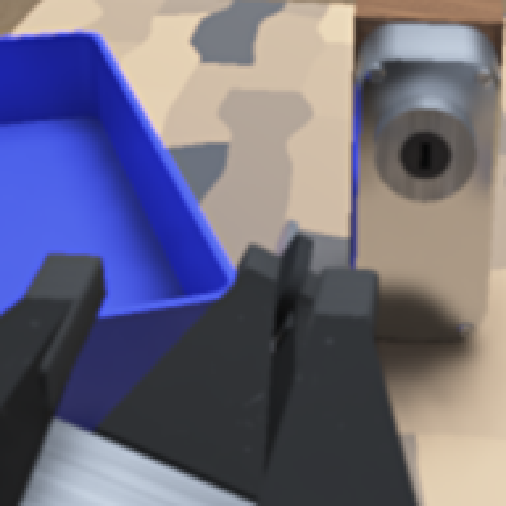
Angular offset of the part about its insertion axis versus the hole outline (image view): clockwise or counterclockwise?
clockwise
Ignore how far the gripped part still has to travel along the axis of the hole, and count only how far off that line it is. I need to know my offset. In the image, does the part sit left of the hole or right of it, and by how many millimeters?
Left of it, 32.2 mm
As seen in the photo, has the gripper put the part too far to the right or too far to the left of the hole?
It has put it too far to the left.
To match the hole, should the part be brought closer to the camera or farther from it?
Closer
